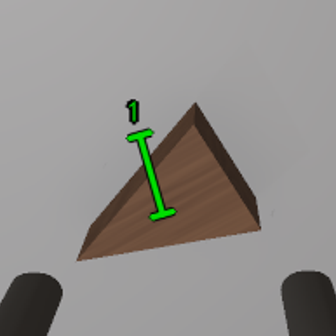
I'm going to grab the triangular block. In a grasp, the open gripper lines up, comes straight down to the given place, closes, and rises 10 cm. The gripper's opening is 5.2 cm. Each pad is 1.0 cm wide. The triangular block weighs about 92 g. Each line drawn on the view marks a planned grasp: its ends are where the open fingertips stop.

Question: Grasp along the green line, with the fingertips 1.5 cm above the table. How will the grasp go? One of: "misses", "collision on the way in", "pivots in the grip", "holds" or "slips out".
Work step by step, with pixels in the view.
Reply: Open fingertips: [139, 135] and [162, 214]
Way in: a finger hits the triangular block at [155, 241].
Answer: collision on the way in
